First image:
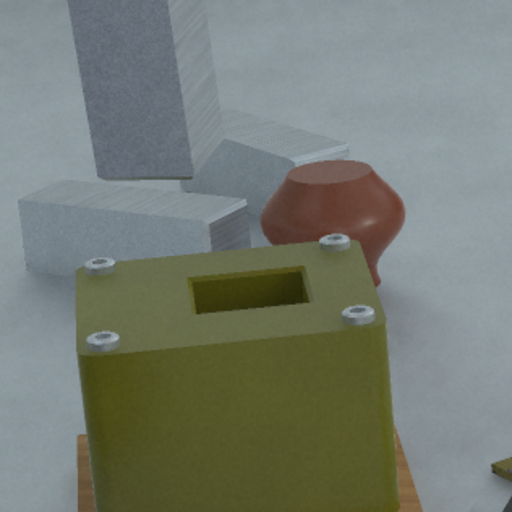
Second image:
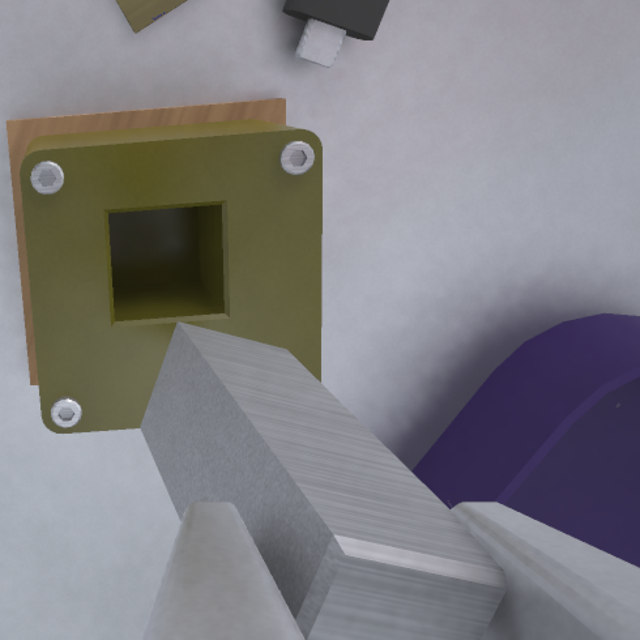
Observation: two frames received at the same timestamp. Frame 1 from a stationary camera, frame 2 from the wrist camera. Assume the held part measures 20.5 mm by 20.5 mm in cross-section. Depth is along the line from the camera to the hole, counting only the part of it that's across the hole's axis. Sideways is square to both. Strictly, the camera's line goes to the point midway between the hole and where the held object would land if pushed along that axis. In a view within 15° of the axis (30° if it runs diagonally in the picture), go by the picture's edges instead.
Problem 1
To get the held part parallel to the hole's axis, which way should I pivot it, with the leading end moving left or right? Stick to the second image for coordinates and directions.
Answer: Right

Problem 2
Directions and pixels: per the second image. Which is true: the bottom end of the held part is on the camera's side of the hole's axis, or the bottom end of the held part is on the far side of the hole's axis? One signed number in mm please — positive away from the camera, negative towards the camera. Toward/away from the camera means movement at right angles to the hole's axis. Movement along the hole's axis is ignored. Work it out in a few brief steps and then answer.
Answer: The second image: leading end at (210, 385), hole at (167, 265)
The first image: leading end at (162, 163), hole at (249, 289)
Let g be the gap along the axis, d the offset away from the second image's camera, and s the offset to the right in the second image
s ≈ -4.0 mm
In the second image it looks 22.1 mm out along the axis: 0.27 g + 0.96 d + 0.04 s = 22.1
In the first image it looks 27.0 mm out along the axis: 0.95 g - 0.14 d - 0.27 s = 27.0
Solving: g = 29.5 mm, d = 14.9 mm
Answer: 14.9

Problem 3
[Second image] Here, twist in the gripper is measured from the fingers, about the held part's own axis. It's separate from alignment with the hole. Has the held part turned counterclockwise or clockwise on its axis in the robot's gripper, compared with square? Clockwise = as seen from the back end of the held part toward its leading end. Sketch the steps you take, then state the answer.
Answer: Across its leading end, its midline runs from (194, 430) to (228, 339)
Square in the fingers, that would run from (207, 431) to (213, 337)
So it's rolled about 17° clockwise
Answer: Clockwise

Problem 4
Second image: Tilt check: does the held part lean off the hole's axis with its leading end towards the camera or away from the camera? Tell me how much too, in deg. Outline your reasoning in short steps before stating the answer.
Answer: If it were straight, the held part would be seen about 24° from end-on
It's seen about 29° from end-on
Its back end leans 29 - 24 = 5° away from the camera, so its leading end points towards the camera
Answer: 5 degrees towards

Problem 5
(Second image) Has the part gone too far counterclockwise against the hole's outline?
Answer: No

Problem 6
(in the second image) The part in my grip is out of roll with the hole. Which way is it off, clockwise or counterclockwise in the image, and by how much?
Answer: Clockwise, by 21°.
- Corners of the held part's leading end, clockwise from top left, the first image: (135, 146), (218, 145), (191, 179), (106, 180)
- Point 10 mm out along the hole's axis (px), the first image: (245, 243)
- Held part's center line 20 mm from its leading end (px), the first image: (147, 69)
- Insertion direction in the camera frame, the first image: [0.07, 0.92, 0.38]
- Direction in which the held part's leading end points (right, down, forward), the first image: [0.11, 0.88, 0.47]
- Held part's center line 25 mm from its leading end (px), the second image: (259, 456)
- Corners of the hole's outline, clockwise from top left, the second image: (108, 214), (222, 205), (225, 314), (115, 322)
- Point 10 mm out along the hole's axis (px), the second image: (175, 276)
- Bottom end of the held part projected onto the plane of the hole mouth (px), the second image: (184, 333)
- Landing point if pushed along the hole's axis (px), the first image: (177, 301)
